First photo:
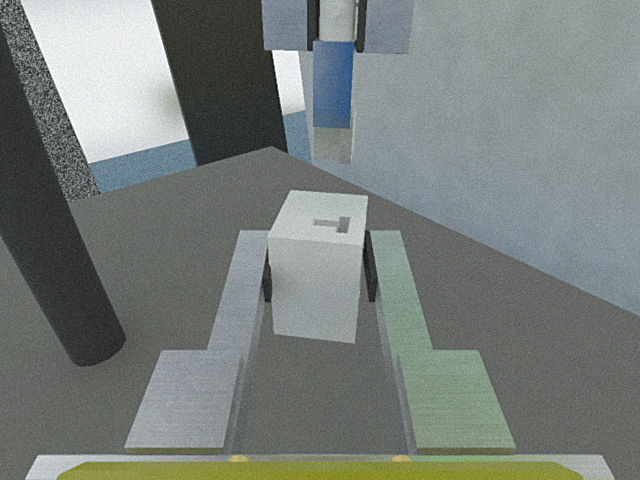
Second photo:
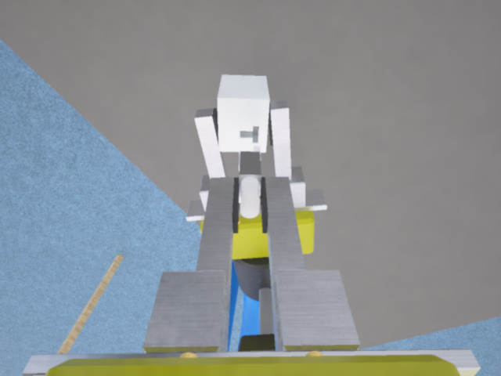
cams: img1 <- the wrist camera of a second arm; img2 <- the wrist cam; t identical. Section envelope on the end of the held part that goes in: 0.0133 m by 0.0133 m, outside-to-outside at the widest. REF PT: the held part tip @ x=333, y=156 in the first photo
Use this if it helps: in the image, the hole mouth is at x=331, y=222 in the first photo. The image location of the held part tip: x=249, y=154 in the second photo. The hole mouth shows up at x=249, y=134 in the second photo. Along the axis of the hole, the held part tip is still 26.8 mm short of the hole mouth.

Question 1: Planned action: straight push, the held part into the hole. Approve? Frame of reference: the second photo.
Yes. It's lined up and straight, so guide it straight in.
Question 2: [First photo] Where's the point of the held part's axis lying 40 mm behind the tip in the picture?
x=337, y=30
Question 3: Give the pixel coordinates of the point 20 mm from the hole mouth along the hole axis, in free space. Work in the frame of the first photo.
x=333, y=174
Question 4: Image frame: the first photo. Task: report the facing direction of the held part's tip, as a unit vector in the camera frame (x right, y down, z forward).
[-0.01, 0.85, 0.53]
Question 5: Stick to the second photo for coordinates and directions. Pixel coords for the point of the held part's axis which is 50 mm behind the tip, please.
x=249, y=203
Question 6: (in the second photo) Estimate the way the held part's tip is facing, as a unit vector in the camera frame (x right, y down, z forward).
[-0.01, -0.60, 0.80]
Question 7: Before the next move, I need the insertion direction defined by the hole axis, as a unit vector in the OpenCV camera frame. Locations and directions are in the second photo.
[-0.01, -0.60, 0.80]
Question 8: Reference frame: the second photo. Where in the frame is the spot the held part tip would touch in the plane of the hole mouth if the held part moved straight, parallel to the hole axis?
x=249, y=135
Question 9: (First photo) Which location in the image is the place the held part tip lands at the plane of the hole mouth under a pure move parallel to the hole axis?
x=331, y=222
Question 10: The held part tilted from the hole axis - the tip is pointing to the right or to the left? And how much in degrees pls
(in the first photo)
0°
